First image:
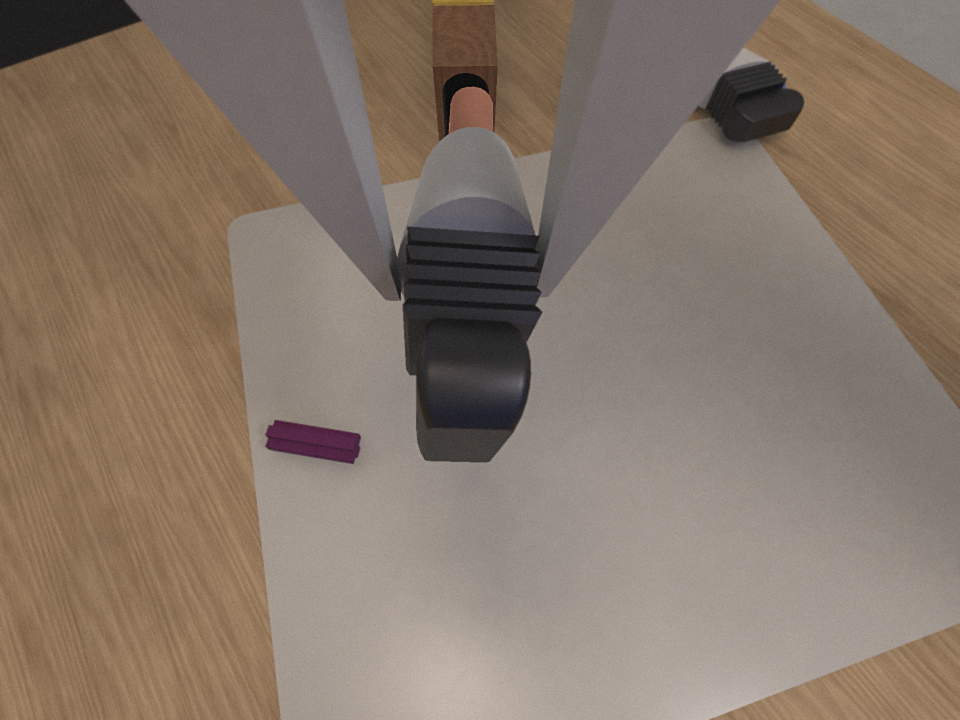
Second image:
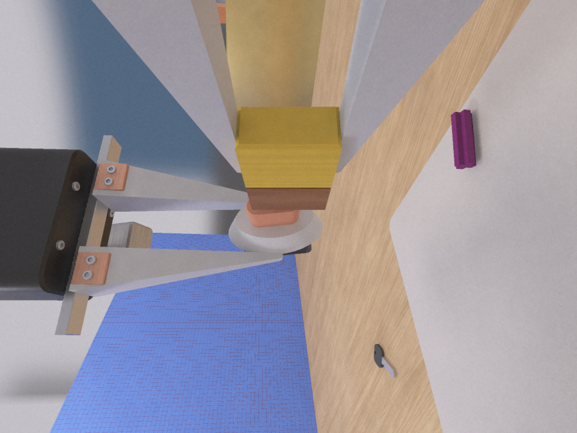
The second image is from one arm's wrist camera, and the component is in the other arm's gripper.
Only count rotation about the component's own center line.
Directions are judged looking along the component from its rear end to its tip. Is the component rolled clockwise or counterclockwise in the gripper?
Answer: Clockwise
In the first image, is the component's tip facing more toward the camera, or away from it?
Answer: Away
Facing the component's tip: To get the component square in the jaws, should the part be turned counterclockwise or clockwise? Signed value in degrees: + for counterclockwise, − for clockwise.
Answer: -6
